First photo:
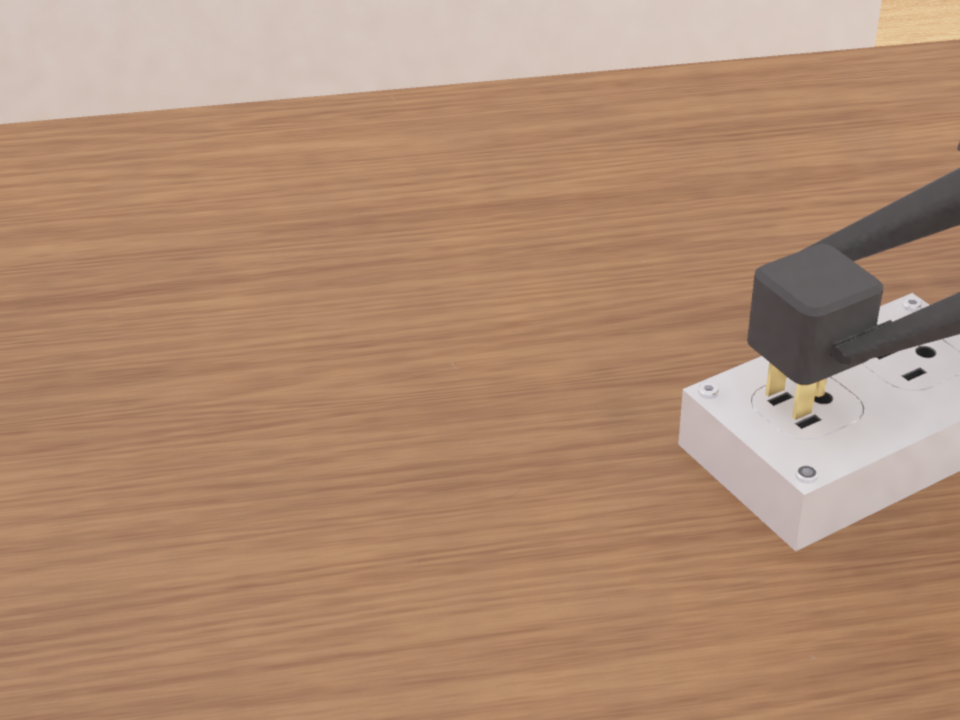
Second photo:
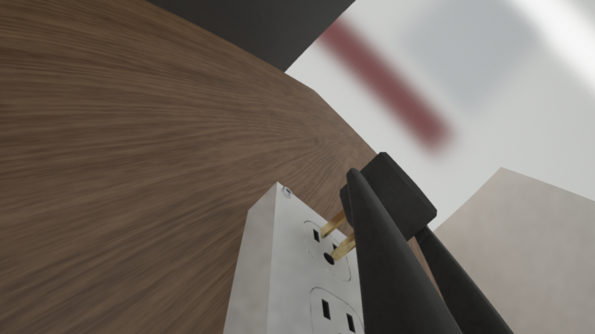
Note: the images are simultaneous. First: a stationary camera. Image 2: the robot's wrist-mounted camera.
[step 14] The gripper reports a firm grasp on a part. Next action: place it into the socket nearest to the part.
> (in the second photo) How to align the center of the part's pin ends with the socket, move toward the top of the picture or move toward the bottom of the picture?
Up
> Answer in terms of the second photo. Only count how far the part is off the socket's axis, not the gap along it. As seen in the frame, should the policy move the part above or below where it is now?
Above
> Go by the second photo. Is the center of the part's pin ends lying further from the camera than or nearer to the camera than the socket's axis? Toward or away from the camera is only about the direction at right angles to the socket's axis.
Further
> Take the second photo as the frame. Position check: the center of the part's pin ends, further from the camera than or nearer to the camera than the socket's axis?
Further
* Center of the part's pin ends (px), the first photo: (801, 399)
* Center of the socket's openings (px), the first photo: (807, 404)
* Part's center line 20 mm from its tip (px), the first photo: (809, 346)
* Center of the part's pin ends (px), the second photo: (332, 249)
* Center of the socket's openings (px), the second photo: (327, 250)
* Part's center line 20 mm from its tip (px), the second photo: (366, 220)
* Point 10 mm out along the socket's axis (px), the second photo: (344, 236)
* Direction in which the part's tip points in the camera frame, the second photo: [-0.68, 0.68, 0.27]
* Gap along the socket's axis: 1.3 mm
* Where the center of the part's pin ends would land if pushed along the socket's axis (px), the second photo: (330, 250)
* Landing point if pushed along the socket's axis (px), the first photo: (801, 402)
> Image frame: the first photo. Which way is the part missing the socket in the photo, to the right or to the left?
It's missing it to the left.
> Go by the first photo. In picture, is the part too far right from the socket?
No
